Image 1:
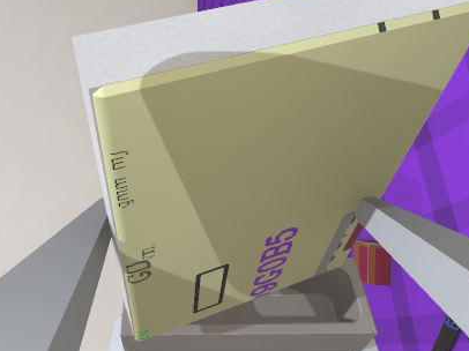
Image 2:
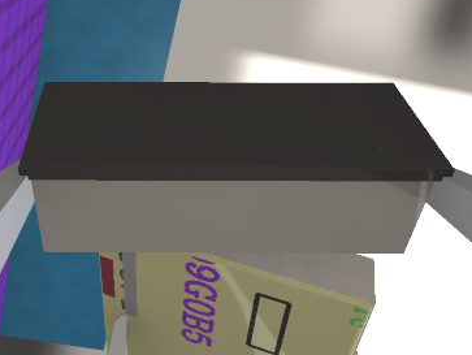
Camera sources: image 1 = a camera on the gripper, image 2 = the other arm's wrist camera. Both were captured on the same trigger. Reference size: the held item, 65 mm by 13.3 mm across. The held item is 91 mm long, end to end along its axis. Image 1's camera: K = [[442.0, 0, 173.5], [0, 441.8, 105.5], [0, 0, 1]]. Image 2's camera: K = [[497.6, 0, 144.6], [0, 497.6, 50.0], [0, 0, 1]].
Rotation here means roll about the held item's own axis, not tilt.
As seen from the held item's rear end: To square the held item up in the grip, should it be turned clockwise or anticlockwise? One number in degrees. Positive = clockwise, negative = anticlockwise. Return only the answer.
19.0
